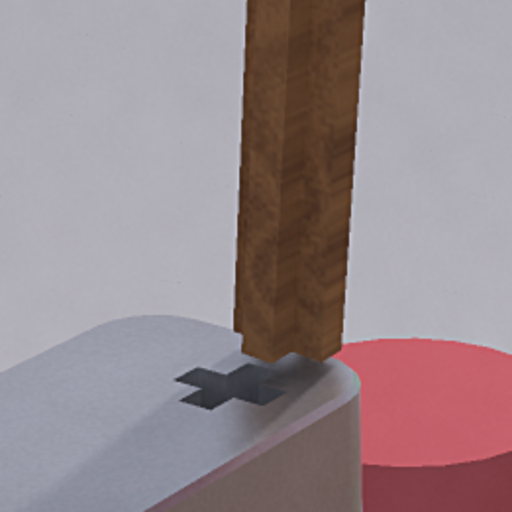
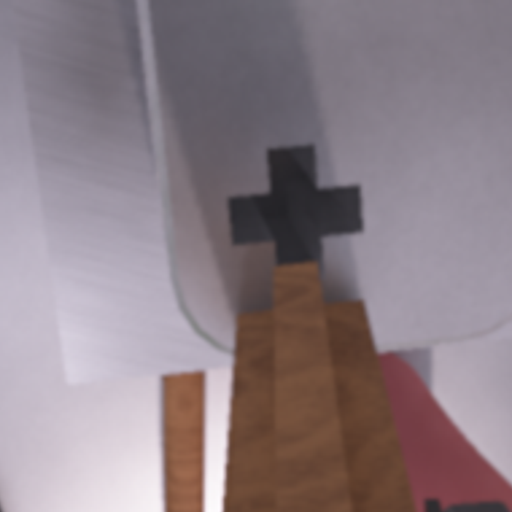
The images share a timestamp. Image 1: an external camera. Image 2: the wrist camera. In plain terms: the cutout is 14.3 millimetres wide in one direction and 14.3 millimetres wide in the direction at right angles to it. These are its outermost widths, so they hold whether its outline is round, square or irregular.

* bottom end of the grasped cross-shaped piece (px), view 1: (287, 340)
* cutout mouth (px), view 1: (229, 386)
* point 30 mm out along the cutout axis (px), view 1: (220, 157)
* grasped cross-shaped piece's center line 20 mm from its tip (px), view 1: (295, 195)
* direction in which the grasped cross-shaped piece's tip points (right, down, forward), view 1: [-0.09, 0.86, 0.51]
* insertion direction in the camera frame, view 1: [-0.01, 0.88, 0.47]
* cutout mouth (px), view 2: (296, 215)
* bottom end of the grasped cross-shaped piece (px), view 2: (302, 327)
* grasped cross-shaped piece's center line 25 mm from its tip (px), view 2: (308, 394)
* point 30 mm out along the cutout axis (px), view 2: (331, 271)
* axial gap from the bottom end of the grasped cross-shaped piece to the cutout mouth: 2.2 mm
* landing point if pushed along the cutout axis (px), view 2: (300, 323)
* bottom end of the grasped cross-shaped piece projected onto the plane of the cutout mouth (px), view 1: (287, 356)
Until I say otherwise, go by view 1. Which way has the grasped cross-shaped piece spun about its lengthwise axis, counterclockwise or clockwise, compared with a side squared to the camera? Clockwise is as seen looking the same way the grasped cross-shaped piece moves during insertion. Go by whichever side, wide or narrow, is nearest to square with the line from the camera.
clockwise
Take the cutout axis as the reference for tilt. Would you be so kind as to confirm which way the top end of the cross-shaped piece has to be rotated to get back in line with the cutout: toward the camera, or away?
Away
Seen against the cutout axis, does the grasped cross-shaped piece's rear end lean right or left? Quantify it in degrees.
4.2° right
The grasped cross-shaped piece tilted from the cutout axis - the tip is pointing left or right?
left
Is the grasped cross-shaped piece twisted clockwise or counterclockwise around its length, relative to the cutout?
counterclockwise
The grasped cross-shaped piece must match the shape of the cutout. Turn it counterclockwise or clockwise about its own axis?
clockwise
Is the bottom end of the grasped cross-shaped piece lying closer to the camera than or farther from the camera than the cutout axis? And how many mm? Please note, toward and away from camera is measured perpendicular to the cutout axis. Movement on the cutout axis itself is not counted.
9.0 mm farther
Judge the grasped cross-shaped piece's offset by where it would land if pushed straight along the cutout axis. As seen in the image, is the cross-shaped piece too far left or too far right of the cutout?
Too far right
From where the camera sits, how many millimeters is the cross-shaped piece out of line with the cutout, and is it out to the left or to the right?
7.5 mm, to the right
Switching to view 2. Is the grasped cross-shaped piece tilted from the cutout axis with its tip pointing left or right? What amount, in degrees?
5.0° right
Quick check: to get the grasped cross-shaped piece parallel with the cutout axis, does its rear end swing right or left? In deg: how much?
5.0° right
